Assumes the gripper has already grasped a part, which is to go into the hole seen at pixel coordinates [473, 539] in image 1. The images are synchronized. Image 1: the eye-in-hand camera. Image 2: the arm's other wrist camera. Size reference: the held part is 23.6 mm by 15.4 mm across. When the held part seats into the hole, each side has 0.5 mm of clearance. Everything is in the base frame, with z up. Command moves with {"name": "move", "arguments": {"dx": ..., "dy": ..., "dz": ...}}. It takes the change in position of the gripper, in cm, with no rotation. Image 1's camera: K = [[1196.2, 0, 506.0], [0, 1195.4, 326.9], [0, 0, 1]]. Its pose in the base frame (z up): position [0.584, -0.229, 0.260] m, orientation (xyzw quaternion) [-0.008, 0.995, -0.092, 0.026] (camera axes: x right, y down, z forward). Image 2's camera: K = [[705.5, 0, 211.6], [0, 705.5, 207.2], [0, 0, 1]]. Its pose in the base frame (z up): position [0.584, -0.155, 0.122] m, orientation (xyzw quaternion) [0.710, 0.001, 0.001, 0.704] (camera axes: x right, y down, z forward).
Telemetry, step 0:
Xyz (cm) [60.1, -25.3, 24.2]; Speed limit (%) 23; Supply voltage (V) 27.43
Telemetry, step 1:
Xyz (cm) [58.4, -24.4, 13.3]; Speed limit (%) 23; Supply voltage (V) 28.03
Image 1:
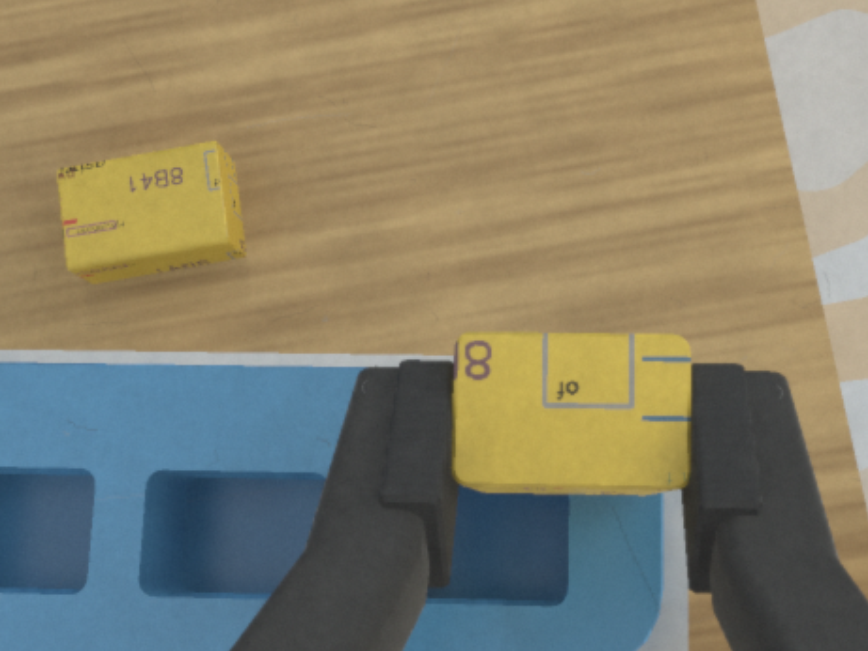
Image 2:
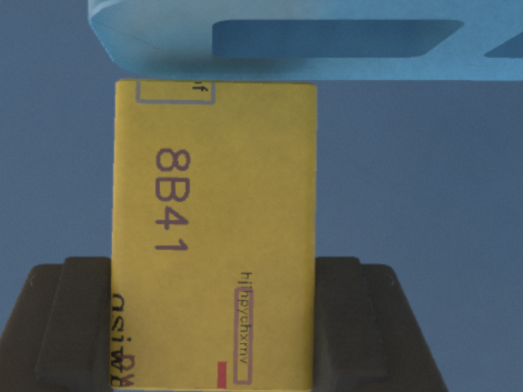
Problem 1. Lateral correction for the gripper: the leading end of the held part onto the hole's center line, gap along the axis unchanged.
{"name": "move", "arguments": {"dx": 1.2, "dy": 1.4, "dz": 0.0}}
